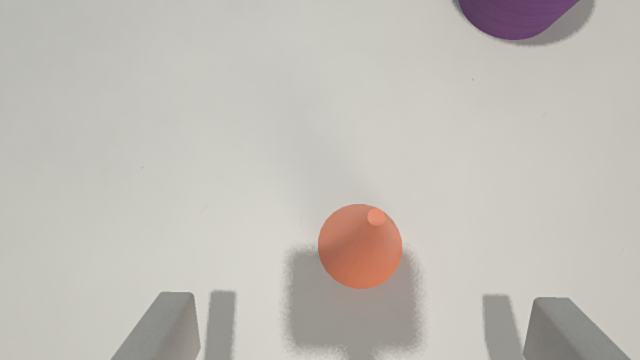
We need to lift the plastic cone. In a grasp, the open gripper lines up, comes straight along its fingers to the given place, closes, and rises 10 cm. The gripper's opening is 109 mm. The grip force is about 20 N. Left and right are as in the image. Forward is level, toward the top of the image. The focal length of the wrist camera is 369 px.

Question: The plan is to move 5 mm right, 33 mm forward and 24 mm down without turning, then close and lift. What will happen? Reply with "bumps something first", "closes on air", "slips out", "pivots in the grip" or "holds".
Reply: holds
